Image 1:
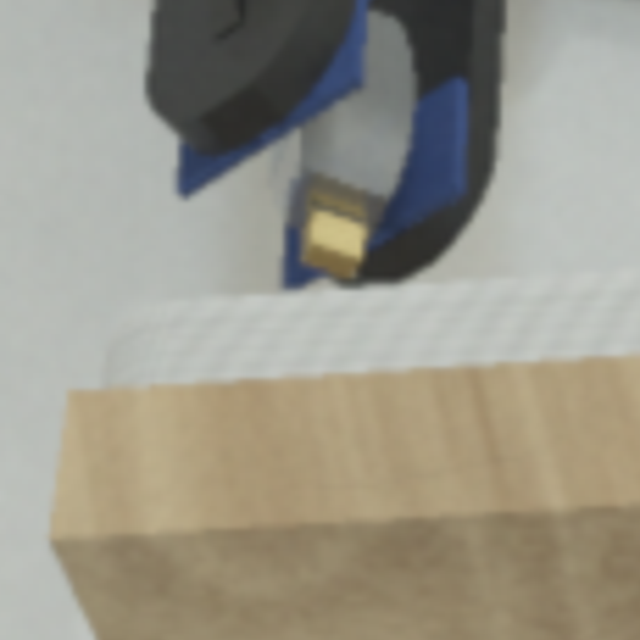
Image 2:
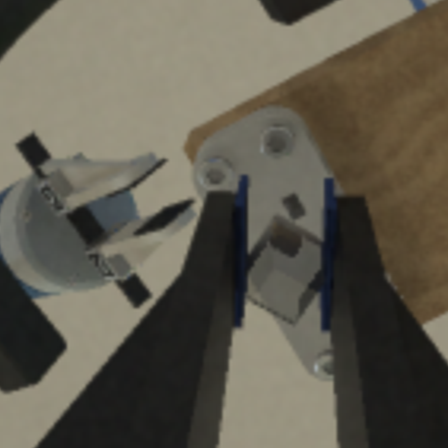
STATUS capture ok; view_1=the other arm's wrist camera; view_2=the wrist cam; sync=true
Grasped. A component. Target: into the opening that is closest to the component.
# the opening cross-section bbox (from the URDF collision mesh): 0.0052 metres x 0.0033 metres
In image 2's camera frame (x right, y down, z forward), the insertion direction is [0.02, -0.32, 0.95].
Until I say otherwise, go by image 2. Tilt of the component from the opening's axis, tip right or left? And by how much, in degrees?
0°
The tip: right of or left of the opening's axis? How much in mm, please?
left, 1.4 mm
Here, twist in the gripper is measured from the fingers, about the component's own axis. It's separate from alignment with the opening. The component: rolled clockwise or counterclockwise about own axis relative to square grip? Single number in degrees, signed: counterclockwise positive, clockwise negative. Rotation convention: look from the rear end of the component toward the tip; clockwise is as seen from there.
-30
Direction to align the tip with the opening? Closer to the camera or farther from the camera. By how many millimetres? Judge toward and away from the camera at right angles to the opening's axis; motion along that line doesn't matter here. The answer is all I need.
farther, 3.9 mm
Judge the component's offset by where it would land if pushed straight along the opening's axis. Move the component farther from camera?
Yes
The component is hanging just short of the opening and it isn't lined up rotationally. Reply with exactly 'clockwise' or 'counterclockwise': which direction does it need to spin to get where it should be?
clockwise
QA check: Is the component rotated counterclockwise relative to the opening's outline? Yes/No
Yes
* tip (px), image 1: x=331, y=261
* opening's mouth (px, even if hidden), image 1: x=366, y=434
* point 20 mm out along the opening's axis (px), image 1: x=376, y=254
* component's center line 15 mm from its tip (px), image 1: x=340, y=136
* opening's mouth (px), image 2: x=294, y=206
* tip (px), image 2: x=286, y=226
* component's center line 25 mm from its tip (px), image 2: x=284, y=287
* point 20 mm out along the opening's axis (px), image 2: x=293, y=246
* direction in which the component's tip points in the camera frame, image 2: [0.02, -0.32, 0.95]
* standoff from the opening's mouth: 20.3 mm
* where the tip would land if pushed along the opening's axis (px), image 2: x=287, y=188
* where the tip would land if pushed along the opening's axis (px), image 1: x=319, y=443
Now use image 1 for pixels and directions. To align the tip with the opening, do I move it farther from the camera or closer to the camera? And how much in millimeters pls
closer, 1.6 mm
